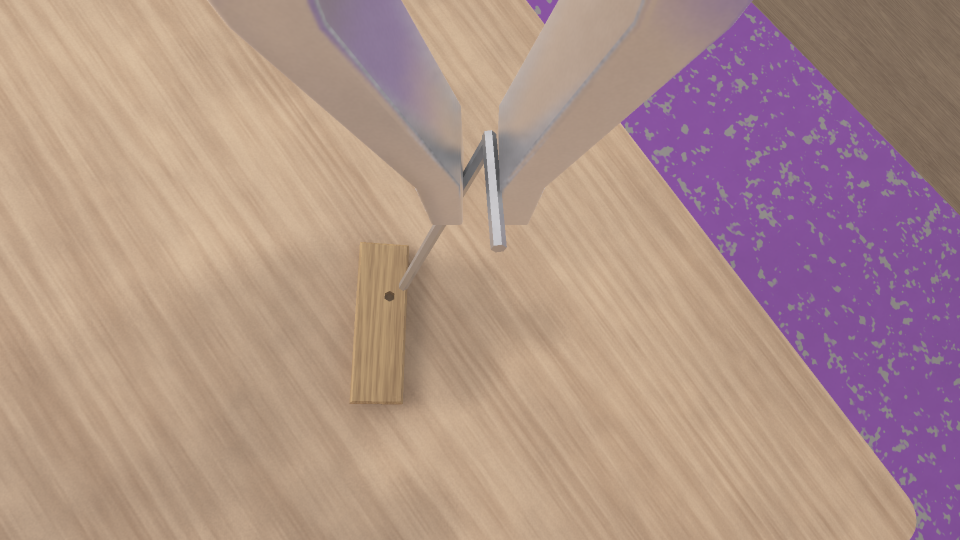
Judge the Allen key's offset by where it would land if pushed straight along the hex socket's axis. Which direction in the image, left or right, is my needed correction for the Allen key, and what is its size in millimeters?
Left, 4 mm
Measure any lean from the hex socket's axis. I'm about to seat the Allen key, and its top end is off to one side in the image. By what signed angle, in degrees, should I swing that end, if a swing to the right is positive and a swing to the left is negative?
-9°
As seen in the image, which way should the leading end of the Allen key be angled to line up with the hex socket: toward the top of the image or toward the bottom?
top
